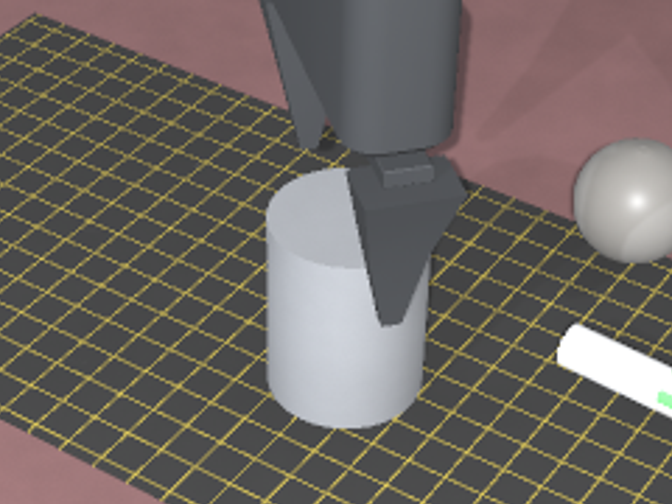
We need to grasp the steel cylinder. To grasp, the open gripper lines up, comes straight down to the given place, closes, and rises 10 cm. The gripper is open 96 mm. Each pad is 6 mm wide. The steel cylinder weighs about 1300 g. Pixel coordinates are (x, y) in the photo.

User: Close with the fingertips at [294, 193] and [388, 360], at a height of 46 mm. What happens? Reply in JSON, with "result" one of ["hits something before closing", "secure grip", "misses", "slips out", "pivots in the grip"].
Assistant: {"result": "secure grip"}
